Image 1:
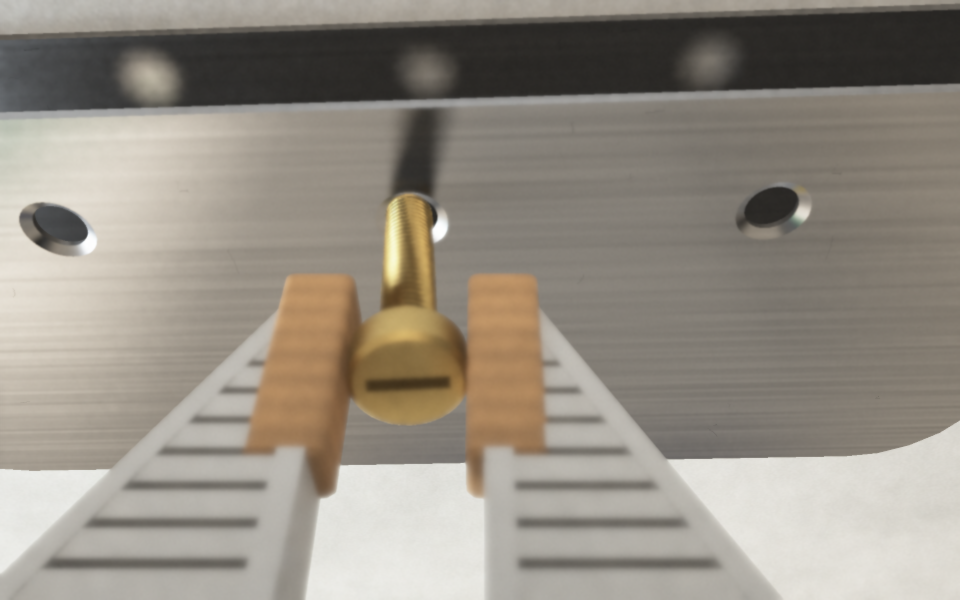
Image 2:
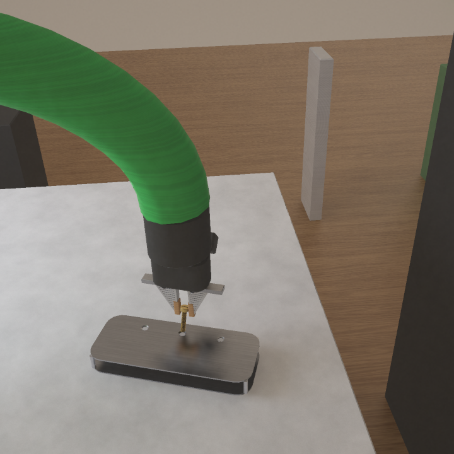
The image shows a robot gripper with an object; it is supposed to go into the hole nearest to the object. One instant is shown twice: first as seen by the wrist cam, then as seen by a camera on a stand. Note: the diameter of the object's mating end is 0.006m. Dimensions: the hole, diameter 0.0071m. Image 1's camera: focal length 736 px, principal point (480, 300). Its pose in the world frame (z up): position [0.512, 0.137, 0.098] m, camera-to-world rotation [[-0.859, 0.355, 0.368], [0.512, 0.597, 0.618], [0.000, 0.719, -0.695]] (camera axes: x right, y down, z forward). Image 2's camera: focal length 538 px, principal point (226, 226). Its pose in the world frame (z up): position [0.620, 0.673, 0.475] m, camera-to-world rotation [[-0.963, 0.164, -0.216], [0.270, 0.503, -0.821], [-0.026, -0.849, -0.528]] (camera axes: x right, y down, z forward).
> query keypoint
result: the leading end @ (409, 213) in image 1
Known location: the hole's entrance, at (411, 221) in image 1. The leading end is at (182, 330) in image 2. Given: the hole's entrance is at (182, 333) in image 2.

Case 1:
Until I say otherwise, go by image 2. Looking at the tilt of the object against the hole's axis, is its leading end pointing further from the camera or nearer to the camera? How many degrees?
Nearer, 9°
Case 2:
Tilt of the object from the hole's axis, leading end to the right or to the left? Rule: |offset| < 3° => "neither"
Left
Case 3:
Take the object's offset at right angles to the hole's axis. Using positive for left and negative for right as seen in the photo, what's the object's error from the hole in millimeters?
-1 mm
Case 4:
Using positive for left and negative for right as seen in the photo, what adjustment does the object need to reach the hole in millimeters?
+1 mm
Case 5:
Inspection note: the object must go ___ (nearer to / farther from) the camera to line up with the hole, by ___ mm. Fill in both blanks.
Nearer to, 2 mm
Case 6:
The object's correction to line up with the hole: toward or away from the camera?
Toward
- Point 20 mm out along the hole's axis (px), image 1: (400, 333)
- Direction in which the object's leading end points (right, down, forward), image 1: [-0.08, -0.56, 0.82]
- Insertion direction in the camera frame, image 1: [0.00, -0.72, 0.69]
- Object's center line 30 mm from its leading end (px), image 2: (184, 309)
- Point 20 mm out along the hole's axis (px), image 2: (181, 320)
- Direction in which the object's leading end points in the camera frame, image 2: [-0.10, 0.92, 0.37]
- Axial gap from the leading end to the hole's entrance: 2 mm
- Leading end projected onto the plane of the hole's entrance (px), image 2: (182, 331)
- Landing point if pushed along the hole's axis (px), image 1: (410, 205)
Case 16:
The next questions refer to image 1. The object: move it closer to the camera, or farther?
Farther
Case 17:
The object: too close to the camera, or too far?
Too close
